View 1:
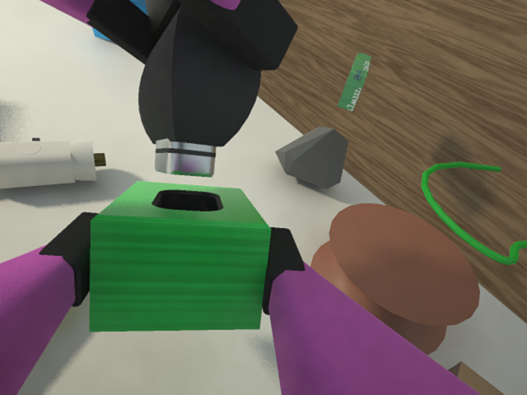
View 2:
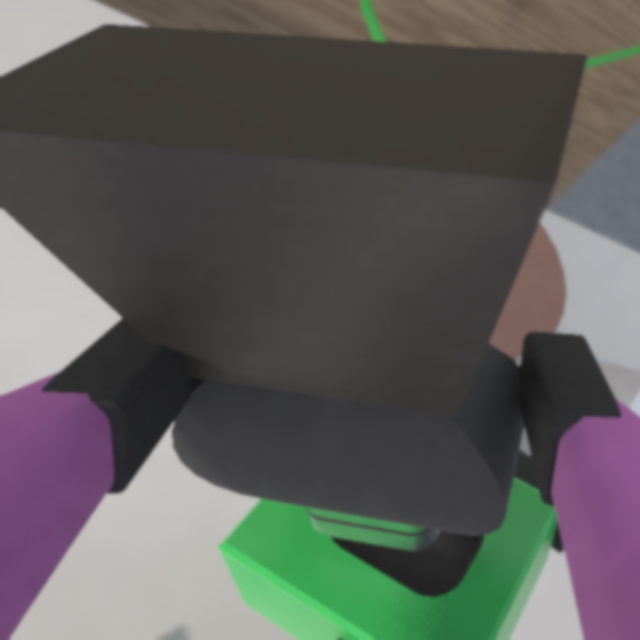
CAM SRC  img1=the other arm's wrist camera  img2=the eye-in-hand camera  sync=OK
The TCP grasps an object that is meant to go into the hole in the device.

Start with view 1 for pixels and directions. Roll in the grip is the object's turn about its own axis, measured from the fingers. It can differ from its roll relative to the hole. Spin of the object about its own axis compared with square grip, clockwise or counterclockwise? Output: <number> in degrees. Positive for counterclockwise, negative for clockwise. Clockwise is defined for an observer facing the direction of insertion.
-13.9

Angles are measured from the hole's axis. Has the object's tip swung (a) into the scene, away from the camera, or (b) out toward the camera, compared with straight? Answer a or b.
b

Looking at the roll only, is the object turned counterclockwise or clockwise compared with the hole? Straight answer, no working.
Counterclockwise

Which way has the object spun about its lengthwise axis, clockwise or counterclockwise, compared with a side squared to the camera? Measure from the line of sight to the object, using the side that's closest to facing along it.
Counterclockwise

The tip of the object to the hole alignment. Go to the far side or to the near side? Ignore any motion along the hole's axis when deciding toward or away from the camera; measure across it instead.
Near side

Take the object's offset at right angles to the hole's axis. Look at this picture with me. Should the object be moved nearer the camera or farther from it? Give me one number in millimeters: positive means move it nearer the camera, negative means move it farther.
+3 mm

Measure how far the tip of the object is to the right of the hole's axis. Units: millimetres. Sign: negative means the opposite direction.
-2
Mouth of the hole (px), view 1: [189, 199]
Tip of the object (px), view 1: [182, 173]
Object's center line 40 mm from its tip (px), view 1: [193, 25]
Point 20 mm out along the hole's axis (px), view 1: [194, 124]
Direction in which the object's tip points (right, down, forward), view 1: [-0.09, 0.99, 0.08]
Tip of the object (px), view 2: [381, 509]
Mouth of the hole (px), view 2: [406, 525]
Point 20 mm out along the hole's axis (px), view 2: [402, 464]
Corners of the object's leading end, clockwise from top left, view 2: [337, 469], [450, 488], [431, 554], [309, 532]
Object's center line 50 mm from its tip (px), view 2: [328, 287]
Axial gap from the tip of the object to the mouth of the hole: 6 mm
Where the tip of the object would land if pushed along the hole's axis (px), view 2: [383, 527]
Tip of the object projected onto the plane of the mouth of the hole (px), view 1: [181, 196]
